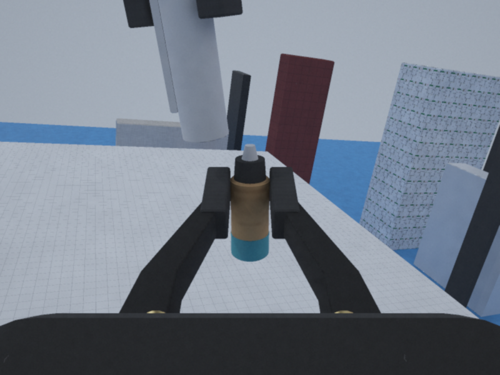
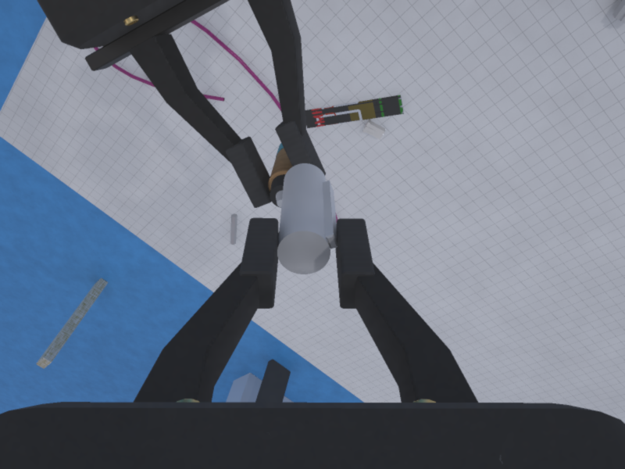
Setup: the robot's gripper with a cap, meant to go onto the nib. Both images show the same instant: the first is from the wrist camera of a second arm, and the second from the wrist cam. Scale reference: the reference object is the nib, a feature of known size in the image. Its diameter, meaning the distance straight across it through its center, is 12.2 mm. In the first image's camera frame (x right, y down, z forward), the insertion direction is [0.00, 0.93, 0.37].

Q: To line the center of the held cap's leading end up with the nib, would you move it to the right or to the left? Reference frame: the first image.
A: Right

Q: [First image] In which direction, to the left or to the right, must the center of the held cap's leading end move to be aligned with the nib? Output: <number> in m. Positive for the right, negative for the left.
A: 0.0153

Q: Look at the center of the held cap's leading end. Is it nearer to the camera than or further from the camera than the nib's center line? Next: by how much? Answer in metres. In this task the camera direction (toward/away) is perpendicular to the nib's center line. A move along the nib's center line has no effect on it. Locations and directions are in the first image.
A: 0.0069 m nearer

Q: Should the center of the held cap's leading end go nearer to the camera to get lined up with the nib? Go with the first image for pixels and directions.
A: No

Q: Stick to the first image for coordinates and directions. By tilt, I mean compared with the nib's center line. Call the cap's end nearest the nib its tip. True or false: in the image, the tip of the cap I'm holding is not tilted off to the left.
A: True

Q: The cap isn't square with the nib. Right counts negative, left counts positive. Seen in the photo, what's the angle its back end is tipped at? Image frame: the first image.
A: 6°

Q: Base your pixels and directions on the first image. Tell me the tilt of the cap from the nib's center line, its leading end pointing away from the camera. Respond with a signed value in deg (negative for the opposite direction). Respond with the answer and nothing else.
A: 1

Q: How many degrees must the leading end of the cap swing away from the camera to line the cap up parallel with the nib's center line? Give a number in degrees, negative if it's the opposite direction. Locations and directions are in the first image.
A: -1
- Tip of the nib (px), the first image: [249, 145]
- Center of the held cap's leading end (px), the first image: [206, 136]
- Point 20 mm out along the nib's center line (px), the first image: [249, 88]
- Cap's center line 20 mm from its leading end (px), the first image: [196, 75]
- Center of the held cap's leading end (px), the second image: [304, 182]
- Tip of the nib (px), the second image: [281, 203]
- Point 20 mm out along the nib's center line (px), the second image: [274, 233]
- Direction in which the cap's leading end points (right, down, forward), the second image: [-0.01, -0.55, 0.84]
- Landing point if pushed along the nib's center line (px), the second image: [306, 175]
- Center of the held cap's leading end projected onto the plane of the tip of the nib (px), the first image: [206, 151]
